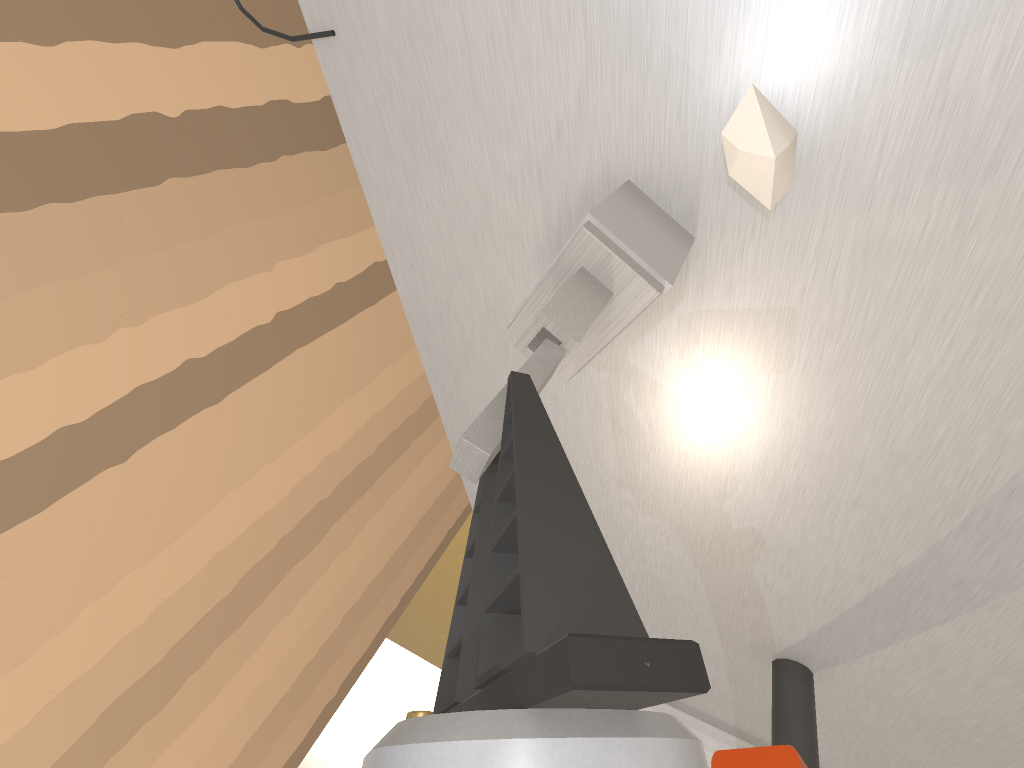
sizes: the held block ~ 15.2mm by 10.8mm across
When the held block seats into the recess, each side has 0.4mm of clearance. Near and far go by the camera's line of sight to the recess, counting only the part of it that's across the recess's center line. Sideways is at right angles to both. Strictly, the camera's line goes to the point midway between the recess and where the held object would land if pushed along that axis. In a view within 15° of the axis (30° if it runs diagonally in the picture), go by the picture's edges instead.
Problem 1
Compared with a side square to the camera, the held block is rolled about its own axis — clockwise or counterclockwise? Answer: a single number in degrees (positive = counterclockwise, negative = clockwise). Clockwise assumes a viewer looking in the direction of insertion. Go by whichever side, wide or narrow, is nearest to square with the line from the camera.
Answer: +9
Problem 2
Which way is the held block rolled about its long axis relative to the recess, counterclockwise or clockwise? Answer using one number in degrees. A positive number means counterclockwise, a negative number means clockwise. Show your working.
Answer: Across its tip, its midline runs from (540, 350) to (559, 362)
Matched to the recess, that would run from (541, 349) to (558, 364)
So it's rolled about 13° counterclockwise
=> +13
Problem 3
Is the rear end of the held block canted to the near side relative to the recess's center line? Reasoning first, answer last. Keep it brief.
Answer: Tip at (549, 356)
50 mm back along its center line: (506, 412)
If it were straight, that would be at (498, 423)
The difference has a component of 12.5 px to the near side
At about 1.66 px/mm, that's 12.5 / 1.66 = 7.5 mm
Its rear end leans asin(7.5 / 50) = 9° that way, so its tip points to the far side
=> Yes
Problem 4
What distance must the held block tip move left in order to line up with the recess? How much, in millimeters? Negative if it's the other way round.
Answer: +5.7
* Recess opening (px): (544, 344)
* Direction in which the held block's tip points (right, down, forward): [0.38, -0.47, 0.80]
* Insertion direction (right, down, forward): [0.45, -0.56, 0.70]
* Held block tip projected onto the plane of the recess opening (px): (553, 351)
